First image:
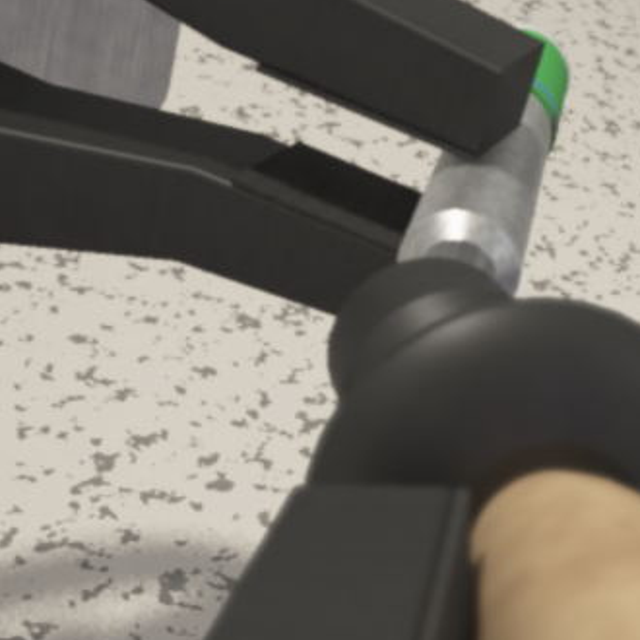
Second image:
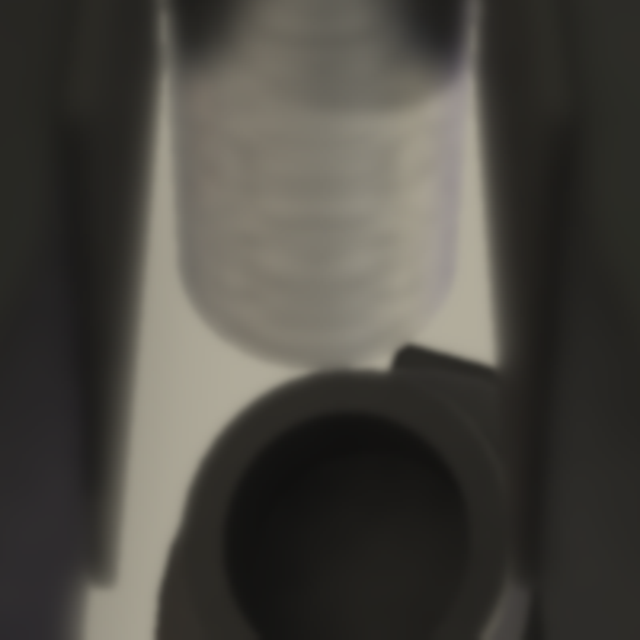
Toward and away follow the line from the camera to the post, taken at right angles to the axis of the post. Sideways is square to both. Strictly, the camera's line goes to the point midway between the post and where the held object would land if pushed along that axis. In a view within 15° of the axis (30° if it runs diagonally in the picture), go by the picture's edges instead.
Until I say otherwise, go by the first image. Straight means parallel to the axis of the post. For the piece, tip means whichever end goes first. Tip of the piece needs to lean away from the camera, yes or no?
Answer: No
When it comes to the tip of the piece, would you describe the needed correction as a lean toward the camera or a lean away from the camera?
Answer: Toward
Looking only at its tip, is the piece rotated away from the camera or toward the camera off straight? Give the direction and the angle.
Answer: Away from the camera, 8°
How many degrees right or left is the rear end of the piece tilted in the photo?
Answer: 19° right.
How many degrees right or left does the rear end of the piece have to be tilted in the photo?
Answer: 19° left.
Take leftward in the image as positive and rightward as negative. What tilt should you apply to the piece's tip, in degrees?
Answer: -19°
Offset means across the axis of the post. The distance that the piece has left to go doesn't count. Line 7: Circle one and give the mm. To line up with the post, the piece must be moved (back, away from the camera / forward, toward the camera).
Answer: Back, away from the camera, 1.4 mm
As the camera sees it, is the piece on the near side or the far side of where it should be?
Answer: the near side
